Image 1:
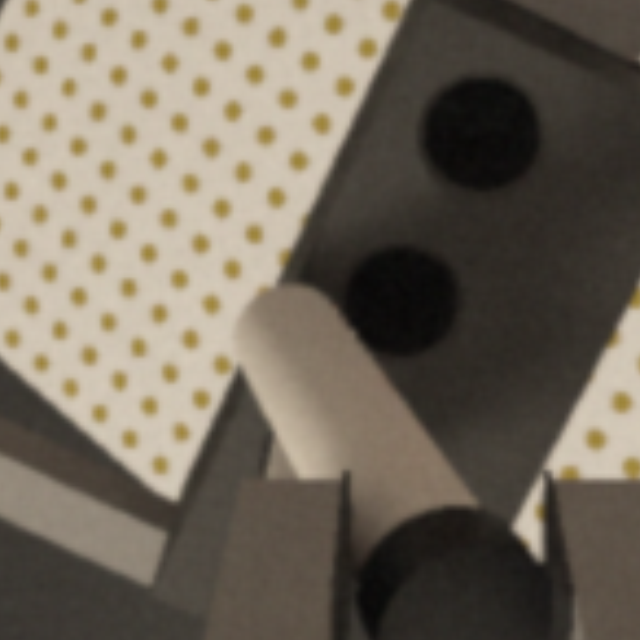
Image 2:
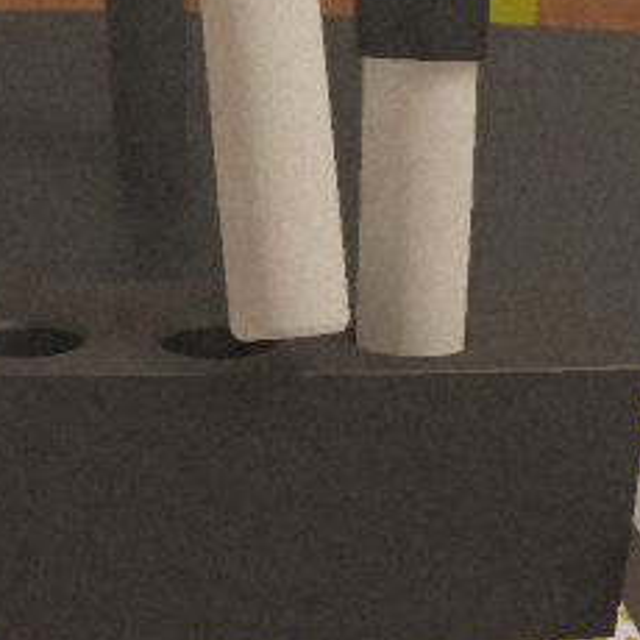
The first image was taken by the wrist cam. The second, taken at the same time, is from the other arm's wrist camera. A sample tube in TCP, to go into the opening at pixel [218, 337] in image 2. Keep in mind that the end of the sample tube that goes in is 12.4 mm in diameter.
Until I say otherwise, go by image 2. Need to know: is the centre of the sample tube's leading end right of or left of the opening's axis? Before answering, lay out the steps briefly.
Tip at [290, 334], opening at [218, 337]
Gap along the axis ≈ 3.8 mm
Pushed straight in, it lands at [290, 368]
Its miss has a component of 71.8 px right
Scale that way ≈ 9.18 px/mm
Offset = 71.8 / 9.18 = 7.8 mm
So: Right

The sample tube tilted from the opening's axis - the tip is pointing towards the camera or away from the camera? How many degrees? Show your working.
If it were straight, the sample tube would be seen about 72° from end-on
It's seen about 87° from end-on
Its rear end leans 87 - 72 = 15° away from the camera, so its tip points towards the camera
So: 15° towards

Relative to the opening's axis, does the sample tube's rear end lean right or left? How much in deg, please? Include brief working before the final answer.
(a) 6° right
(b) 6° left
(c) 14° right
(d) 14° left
Tip at [290, 334]
30 mm back along its center line: [264, 48]
If it were straight, that would be at [295, 42]
The difference has a component of 29.4 px left
At about 9.83 px/mm, that's 29.4 / 9.83 = 3.0 mm
Its rear end leans asin(3.0 / 30) = 6° that way, so its tip points right
So: b

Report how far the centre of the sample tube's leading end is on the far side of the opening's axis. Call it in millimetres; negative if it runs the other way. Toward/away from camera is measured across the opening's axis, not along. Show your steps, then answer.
Image 2: tip at [290, 334], opening at [218, 337]
Image 1: tip at [286, 333], opening at [400, 305]
Let g be the gap along the axis, d the offset away from image 2's camera, and s the offset to the right in image 2
s ≈ 7.8 mm
In image 2 it looks 0.3 mm out along the axis: 0.95 g + 0.31 d - 0.01 s = 0.3
In image 1 it looks -12.8 mm across the axis (right is positive): 0.9 d - 0.43 s = -12.8
Solving: g = 3.8 mm, d = -10.5 mm
So: -10.5
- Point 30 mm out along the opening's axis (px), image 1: [398, 396]
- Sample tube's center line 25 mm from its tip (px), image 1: [336, 415]
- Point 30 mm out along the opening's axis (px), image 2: [219, 71]
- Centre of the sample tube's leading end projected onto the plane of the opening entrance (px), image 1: [288, 323]

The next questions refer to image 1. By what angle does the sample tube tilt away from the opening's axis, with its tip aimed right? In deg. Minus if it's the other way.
-15

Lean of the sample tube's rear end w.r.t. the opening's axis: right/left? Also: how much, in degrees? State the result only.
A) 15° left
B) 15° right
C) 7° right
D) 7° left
B
